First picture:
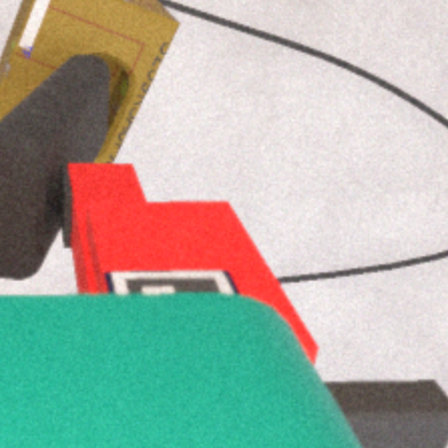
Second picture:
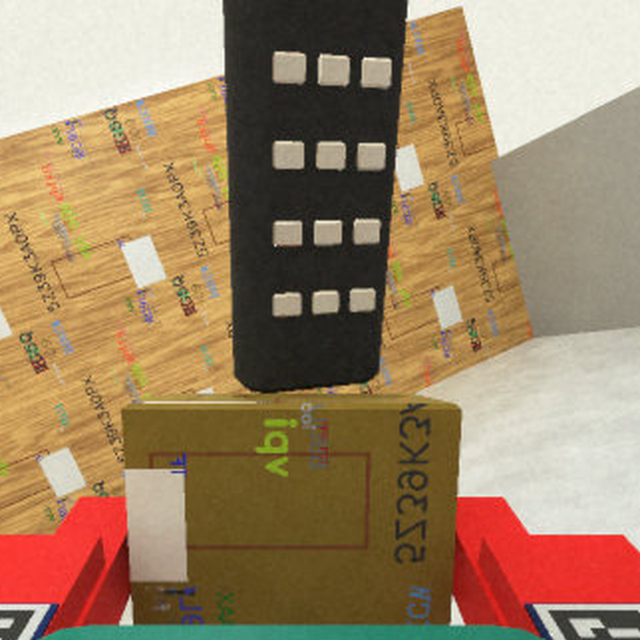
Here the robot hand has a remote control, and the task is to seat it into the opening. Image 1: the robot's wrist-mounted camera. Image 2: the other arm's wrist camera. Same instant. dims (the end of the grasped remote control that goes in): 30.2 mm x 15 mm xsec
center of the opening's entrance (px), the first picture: [89, 109]
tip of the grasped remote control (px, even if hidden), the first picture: [85, 102]
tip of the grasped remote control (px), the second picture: [307, 379]
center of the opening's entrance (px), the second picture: [319, 395]
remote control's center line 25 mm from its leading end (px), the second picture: [310, 251]
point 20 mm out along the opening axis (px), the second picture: [320, 297]
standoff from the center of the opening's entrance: 3.5 mm
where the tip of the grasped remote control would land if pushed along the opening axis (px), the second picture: [307, 396]
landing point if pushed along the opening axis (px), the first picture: [84, 98]

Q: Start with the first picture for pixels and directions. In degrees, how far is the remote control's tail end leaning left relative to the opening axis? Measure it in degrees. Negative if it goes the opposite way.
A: 13

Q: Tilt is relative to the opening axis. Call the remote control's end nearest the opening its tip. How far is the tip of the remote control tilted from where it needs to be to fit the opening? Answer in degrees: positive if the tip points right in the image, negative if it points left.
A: +13°

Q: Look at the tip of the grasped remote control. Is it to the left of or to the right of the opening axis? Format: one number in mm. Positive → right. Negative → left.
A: -0.6

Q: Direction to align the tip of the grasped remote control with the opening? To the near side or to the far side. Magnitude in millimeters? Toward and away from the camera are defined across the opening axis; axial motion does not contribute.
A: 4.0 mm to the far side

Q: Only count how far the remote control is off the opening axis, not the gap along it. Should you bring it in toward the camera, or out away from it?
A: Out away from it

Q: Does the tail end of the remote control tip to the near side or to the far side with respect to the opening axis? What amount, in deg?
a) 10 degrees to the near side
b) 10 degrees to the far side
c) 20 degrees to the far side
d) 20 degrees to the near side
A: a

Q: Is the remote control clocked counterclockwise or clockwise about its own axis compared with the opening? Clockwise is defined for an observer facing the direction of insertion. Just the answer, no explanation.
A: counterclockwise

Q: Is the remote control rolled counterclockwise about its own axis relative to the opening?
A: yes

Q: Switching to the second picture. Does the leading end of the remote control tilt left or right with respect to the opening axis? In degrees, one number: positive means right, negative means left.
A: -1

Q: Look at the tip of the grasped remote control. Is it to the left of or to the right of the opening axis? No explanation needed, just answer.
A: left

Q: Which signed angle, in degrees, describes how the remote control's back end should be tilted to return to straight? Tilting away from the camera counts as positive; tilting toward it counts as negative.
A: +16°

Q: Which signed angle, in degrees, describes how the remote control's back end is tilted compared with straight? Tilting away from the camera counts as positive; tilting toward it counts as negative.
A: -16°
